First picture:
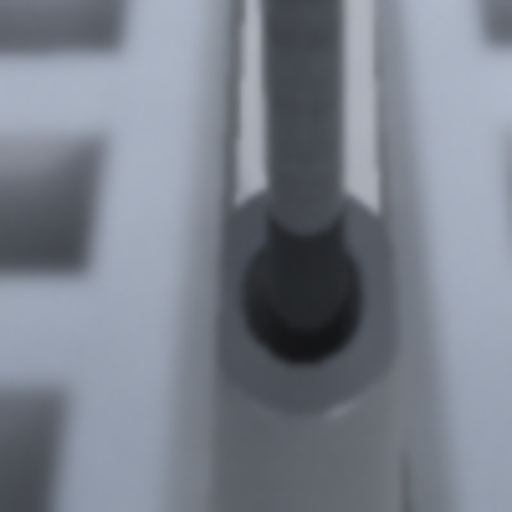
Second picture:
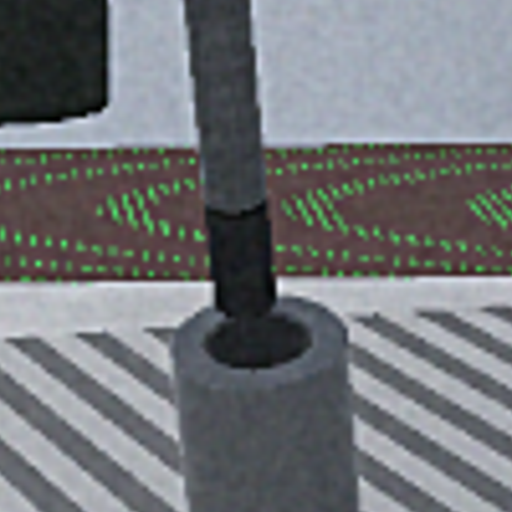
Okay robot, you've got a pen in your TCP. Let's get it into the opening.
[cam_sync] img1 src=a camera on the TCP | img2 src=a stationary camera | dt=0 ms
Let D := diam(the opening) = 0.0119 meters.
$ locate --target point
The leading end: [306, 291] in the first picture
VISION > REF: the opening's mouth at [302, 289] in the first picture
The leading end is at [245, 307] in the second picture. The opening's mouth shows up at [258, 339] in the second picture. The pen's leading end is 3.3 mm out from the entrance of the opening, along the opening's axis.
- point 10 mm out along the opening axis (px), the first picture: [301, 225]
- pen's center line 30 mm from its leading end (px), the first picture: [304, 79]
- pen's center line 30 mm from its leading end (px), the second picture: [223, 75]
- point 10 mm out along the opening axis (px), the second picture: [251, 265]
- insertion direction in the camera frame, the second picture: [0.08, 0.75, 0.66]
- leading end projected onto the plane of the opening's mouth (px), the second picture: [248, 332]
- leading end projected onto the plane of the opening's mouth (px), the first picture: [307, 312]
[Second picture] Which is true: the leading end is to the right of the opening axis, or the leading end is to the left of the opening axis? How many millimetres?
left, 1 mm
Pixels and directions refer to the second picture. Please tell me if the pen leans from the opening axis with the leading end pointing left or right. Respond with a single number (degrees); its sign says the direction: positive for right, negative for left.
0
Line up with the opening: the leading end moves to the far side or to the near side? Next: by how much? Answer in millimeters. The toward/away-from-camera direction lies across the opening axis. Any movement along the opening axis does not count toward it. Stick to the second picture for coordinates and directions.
near side, 2 mm
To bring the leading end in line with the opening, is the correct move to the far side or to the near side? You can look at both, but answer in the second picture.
near side
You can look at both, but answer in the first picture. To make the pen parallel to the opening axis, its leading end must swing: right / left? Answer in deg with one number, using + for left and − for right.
0
